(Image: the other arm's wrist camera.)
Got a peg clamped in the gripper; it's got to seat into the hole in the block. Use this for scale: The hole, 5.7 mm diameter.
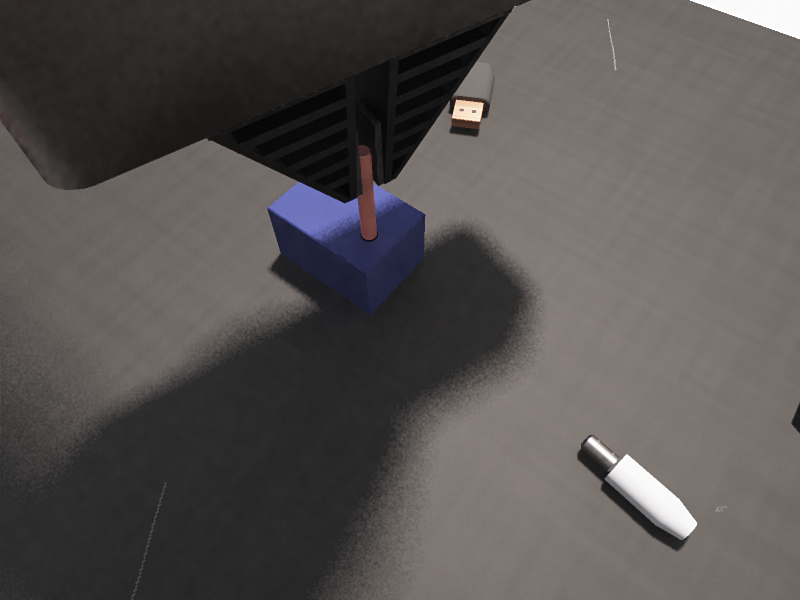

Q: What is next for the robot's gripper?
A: It's lined up and straight, so slide it straight in.

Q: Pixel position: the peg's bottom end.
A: (369, 234)

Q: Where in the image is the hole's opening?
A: (369, 234)

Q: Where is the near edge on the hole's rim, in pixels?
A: (369, 241)

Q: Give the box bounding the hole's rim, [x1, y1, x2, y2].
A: [360, 228, 377, 241]

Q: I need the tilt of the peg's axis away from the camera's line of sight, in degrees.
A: 38.5°

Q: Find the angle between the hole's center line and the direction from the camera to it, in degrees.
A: 38.5°

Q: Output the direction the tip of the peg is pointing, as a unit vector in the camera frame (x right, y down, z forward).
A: [0.02, 0.54, 0.84]

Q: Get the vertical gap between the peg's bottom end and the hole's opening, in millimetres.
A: 0.2 mm

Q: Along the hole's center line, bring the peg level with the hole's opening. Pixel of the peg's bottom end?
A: (369, 234)

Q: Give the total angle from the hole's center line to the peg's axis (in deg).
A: 0.0°
